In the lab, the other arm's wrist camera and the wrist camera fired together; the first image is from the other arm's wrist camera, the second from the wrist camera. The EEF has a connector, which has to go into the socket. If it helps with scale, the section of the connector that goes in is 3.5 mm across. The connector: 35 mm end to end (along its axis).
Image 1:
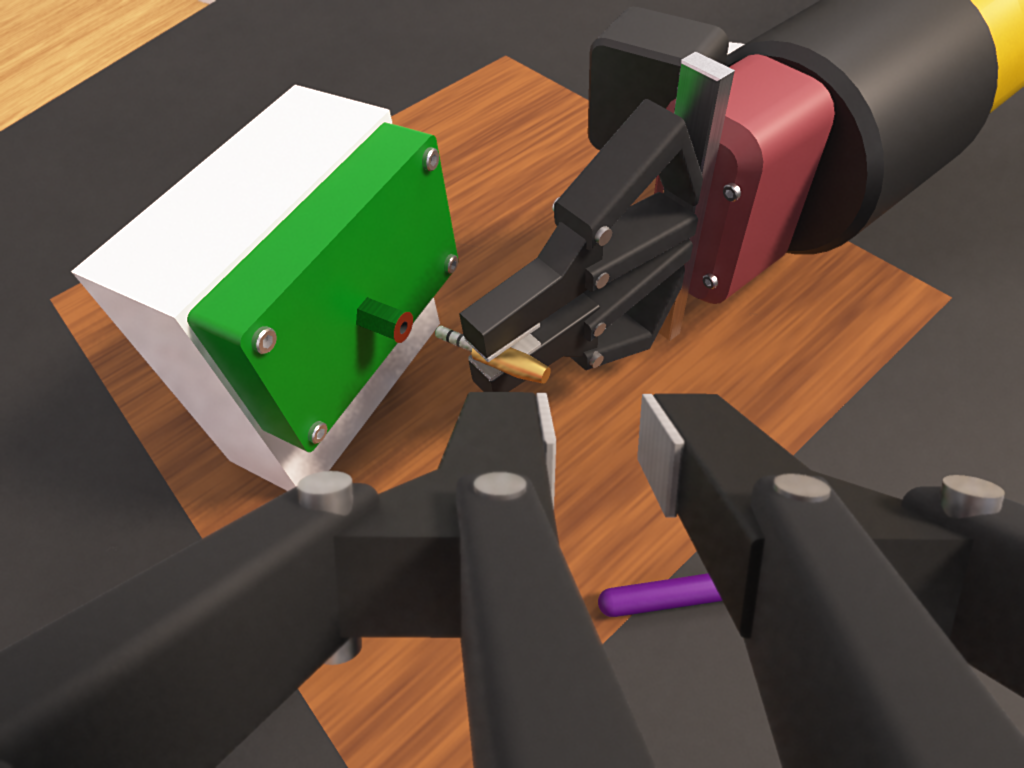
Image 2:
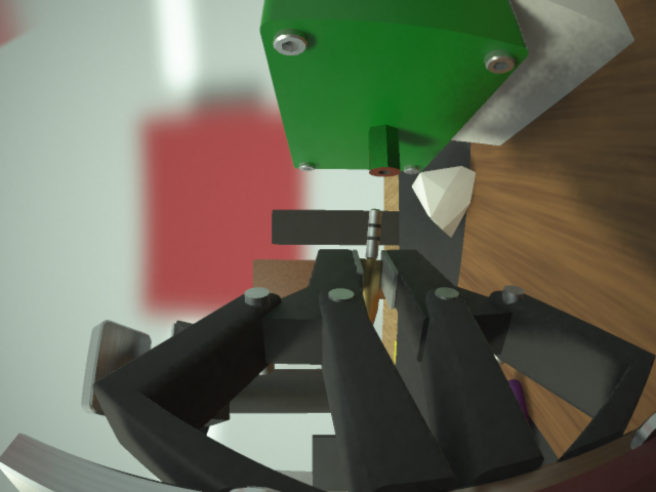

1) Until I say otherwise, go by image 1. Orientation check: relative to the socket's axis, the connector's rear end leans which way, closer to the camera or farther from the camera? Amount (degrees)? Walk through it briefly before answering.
Tip at [437, 331]
30 mm back along its center line: [529, 368]
If it were straight, that would be at [535, 368]
The difference has a component of 4.1 px closer to the camera
At about 1.18 px/mm, that's 4.1 / 1.18 = 3.5 mm
Its rear end leans asin(3.5 / 30) = 7° that way, so its tip points farther from the camera
Answer: Closer, 7°

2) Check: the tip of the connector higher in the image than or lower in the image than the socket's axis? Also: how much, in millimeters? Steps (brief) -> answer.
Tip at [437, 331], socket at [403, 327]
Gap along the axis ≈ 11.4 mm
Pushed straight in, it lands at [403, 317]
Its miss has a component of 9.0 px up in the image
Scale that way ≈ 3.56 px/mm
Offset = 9.0 / 3.56 = 2.5 mm
Answer: Higher, 2.5 mm

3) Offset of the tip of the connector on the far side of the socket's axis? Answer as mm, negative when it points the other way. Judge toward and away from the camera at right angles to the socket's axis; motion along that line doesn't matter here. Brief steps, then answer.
Image 1: tip at [437, 331], socket at [403, 327]
Image 2: tip at [375, 209], socket at [384, 172]
Let g be the gap along the axis, d the offset away from image 1's camera, and s the offset downward in image 1
s ≈ -2.5 mm
In image 1 it looks 9.0 mm out along the axis: 0.87 g + 0.49 d = 9.0
In image 2 it looks -2.8 mm across the axis (right is positive): 0.93 d + 0.37 s = -2.8
Solving: g = 11.5 mm, d = -2.0 mm
Answer: -2.0
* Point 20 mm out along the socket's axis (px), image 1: [464, 351]
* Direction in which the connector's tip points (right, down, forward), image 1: [-0.83, -0.36, 0.43]
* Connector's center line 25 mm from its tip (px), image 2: [367, 298]
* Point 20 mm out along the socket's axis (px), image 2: [386, 240]
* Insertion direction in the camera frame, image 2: [0.01, -1.00, 0.09]
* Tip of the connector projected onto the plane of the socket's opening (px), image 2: [375, 170]

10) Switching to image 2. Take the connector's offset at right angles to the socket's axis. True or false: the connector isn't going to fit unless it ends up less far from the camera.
False

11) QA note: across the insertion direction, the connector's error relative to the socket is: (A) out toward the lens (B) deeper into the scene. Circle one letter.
A
